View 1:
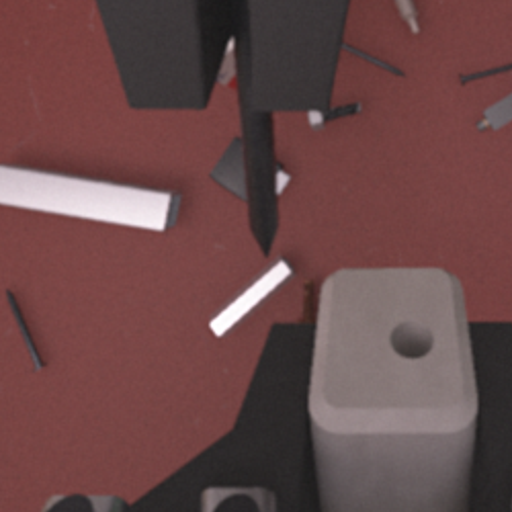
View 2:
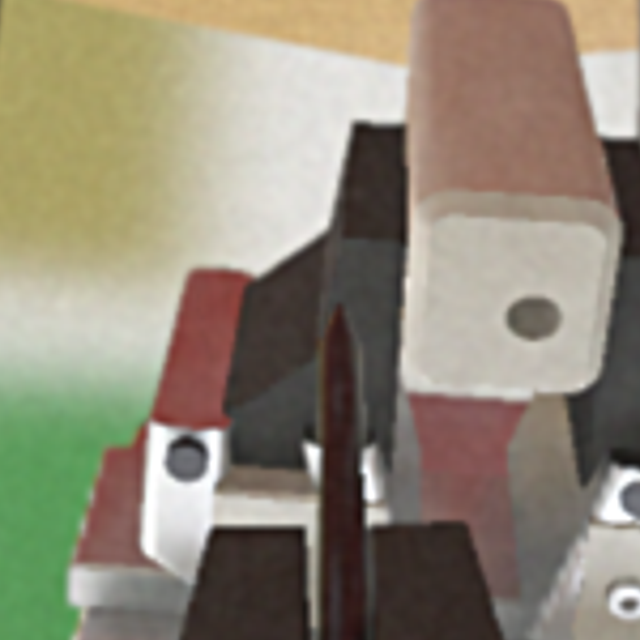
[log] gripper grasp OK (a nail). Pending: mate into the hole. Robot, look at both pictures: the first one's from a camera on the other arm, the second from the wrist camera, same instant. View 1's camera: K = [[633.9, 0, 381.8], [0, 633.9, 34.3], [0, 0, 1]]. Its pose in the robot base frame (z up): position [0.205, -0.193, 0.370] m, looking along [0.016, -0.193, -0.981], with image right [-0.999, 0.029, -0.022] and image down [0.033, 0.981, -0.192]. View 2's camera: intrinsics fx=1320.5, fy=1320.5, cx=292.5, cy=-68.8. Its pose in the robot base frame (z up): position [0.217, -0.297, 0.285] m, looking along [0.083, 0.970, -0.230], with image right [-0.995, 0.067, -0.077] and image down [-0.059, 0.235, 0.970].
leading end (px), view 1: (266, 255)
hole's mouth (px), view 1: (412, 339)
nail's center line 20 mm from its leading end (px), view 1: (257, 123)
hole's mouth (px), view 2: (533, 318)
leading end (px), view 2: (339, 304)
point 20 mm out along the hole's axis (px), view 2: (556, 496)
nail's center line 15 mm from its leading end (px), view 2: (341, 449)
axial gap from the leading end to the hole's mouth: 7 mm
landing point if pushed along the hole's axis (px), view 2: (343, 250)
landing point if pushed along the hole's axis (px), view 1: (272, 297)

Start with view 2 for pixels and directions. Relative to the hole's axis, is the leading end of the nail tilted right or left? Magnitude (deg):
2.9 degrees left

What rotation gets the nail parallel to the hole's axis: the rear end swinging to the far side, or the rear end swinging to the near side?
near side

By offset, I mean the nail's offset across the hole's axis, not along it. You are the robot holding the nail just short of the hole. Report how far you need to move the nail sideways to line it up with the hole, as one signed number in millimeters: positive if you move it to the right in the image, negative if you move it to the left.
+17 mm

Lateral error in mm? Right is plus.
-17 mm

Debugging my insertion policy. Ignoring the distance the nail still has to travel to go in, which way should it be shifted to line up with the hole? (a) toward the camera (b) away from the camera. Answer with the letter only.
b
